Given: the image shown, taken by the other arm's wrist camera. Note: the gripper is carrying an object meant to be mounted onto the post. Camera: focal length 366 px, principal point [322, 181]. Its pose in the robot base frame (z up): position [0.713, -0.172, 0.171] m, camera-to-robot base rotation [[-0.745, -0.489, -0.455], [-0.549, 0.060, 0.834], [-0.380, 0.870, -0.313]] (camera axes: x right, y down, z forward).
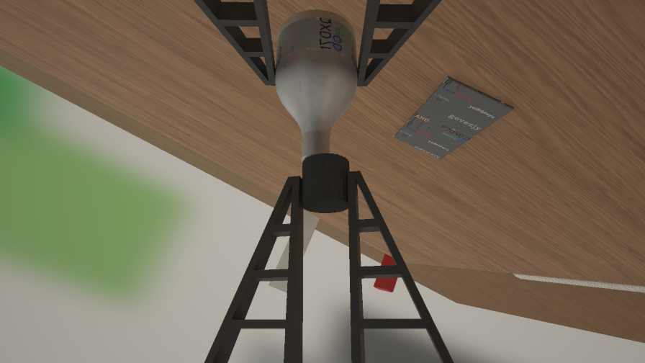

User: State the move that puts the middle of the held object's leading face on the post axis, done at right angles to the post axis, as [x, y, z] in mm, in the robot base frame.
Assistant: [0.5, 4.8, 1.5]
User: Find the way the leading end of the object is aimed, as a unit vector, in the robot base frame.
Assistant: [0.29, 0.25, -0.92]
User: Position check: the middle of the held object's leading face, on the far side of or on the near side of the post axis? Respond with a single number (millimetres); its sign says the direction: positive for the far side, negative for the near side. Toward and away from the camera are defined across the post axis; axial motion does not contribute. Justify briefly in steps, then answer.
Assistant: Leading end at [325, 163], post at [316, 160]
Gap along the axis ≈ 2.9 mm
Pushed straight on, it lands at [325, 156]
Its miss has a component of 4.2 px to the near side
Scale that way ≈ 1.17 px/mm
Offset = 4.2 / 1.17 = 3.6 mm
=> -3.6
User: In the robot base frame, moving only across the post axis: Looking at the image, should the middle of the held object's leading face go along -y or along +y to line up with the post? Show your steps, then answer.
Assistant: Move right ≈ -3.6 mm, along [-0.75, -0.54, -0.38]
Move to the far side ≈ 3.6 mm, along [-0.60, 0.80, 0.03]
y: -3.6 × -0.54 + 3.6 × 0.8 = 4.8 mm
=> +y
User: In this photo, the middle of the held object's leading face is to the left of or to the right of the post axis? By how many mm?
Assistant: right, 3.6 mm
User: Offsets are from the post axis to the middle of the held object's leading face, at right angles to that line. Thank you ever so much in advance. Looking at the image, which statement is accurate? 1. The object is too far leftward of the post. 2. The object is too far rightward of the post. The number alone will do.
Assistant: 2
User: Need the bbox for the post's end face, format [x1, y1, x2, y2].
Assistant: [301, 154, 330, 166]
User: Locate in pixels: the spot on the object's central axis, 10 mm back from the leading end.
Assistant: [326, 189]
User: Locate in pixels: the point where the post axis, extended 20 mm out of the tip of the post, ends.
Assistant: [315, 212]
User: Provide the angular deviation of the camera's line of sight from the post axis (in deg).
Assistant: 65 degrees
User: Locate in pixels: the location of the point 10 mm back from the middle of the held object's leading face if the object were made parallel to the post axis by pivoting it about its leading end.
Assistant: [326, 189]
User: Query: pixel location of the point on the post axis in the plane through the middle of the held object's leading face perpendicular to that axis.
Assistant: [315, 167]
